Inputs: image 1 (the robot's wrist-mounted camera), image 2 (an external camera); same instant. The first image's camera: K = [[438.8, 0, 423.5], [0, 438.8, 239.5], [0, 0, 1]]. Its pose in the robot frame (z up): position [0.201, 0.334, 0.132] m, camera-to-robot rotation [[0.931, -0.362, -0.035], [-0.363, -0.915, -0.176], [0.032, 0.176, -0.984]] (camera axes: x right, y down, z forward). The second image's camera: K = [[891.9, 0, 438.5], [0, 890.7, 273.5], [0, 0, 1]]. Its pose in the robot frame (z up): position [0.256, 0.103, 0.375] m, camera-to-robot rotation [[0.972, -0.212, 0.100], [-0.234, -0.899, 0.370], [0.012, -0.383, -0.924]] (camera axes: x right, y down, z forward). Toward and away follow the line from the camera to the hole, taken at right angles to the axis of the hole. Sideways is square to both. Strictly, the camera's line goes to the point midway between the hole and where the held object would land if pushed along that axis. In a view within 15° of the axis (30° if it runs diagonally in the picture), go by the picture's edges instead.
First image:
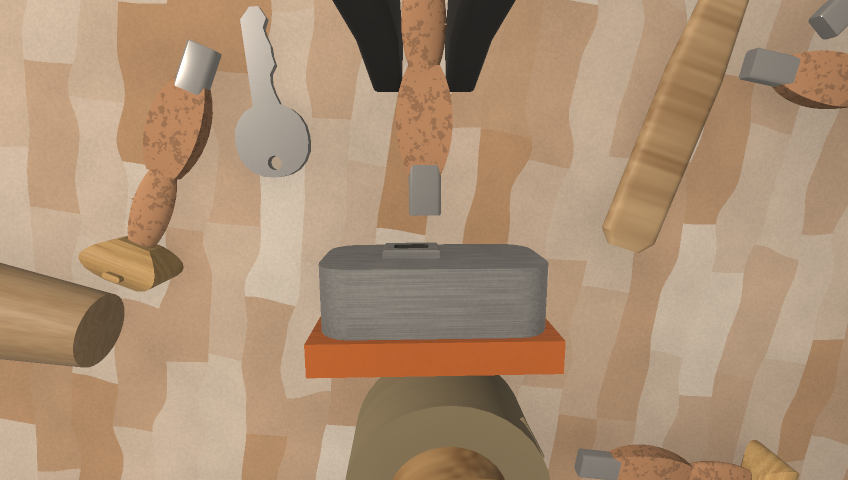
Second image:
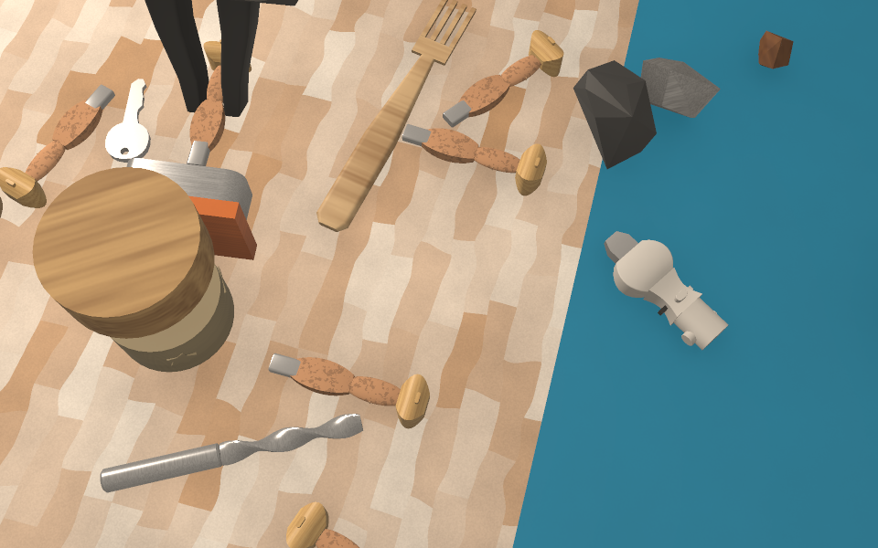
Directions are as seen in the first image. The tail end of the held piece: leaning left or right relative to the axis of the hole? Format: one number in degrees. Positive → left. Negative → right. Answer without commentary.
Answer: 0.2
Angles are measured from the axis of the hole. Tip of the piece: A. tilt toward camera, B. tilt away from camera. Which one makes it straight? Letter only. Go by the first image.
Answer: B
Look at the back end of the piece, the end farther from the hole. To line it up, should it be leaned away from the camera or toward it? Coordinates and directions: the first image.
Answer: Toward it
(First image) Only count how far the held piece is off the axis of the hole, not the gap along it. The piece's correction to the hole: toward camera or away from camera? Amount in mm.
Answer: Toward camera, 3.7 mm.
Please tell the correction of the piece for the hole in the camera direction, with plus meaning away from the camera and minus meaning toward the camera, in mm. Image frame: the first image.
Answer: -3.7 mm
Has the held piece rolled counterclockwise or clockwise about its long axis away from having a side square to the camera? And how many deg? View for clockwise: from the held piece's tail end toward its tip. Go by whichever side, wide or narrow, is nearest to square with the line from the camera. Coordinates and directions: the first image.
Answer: 0.1° counterclockwise
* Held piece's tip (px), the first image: (424,215)
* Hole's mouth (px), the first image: (411,246)
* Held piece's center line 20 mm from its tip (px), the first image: (424,134)
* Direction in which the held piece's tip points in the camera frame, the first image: [0.01, 0.99, 0.12]
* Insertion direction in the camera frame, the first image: [0.00, 0.98, 0.18]
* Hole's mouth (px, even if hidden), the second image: (181,176)
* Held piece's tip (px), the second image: (195,166)
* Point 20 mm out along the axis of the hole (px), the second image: (192,137)
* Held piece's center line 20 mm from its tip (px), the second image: (206,130)
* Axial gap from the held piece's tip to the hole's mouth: 7.2 mm
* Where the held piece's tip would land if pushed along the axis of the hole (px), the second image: (191,180)
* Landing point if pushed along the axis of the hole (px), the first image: (425,243)
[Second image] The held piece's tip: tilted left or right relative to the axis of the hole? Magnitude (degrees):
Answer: 1.0° left
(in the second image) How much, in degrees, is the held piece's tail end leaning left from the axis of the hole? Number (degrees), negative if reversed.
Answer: -1.0
